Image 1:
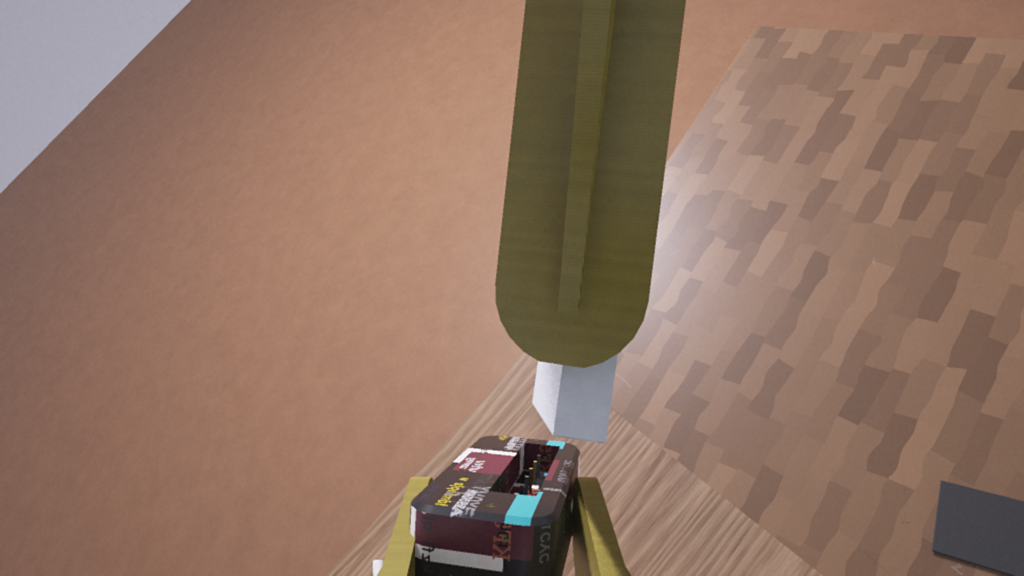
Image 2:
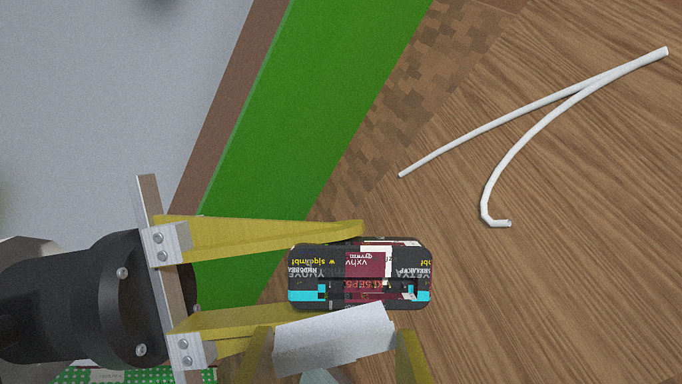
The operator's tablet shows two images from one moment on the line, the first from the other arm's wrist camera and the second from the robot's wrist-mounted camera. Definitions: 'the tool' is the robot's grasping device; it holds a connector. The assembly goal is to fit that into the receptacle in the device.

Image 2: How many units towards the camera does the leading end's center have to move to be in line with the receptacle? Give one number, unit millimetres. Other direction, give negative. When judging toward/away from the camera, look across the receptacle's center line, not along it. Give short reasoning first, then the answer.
Image 2: leading end at (331, 322), receptacle at (367, 288)
Image 1: leading end at (562, 420), receptacle at (529, 465)
Let g be the gap along the axis, d the offset away from image 2's camera, and s the offset to the right in image 2
s ≈ -15.8 mm
In image 2 it looks 8.1 mm out along the axis: 0.37 g + 0.92 d + 0.12 s = 8.1
In image 1 it looks 8.5 mm out along the axis: 0.96 g + 0.27 s = 8.5
Solving: g = 13.3 mm, d = 5.5 mm
So: 5.5
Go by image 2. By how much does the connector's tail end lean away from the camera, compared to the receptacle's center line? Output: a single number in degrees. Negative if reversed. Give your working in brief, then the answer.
If it were straight, the connector would be seen about 25° from end-on
It's seen about 31° from end-on
Its tail end leans 31 - 25 = 6° further from the camera, so its leading end points nearer to the camera
So: 6
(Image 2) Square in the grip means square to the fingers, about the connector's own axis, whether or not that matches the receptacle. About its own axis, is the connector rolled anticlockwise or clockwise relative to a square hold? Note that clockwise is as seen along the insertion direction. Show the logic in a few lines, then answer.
Across its leading end, its midline runs from (278, 336) to (382, 310)
Square in the fingers, that would run from (276, 324) to (383, 321)
So it's rolled about 13° anticlockwise
So: anticlockwise
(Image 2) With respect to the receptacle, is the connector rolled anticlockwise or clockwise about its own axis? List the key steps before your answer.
Across its leading end, its midline runs from (278, 336) to (382, 310)
Matched to the receptacle, that would run from (276, 324) to (383, 321)
So it's rolled about 13° anticlockwise
So: anticlockwise
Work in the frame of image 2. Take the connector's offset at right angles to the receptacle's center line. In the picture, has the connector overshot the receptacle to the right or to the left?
It has overshot to the left.
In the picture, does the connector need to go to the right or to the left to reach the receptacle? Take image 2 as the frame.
It needs to go to the right.
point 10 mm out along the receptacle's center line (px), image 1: (531, 419)
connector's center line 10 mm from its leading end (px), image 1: (570, 368)
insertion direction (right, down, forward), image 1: [-0.05, 1.00, -0.01]
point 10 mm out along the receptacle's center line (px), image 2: (370, 298)
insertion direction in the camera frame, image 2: [-0.03, -0.13, 0.99]
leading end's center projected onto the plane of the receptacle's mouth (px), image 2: (330, 307)
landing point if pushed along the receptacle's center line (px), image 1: (559, 490)
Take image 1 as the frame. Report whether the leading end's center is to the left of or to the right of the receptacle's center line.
right
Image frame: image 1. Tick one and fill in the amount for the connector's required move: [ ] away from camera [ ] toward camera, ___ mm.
Away from camera, 15.6 mm
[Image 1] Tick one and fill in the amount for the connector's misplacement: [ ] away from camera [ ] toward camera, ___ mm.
Toward camera, 15.6 mm
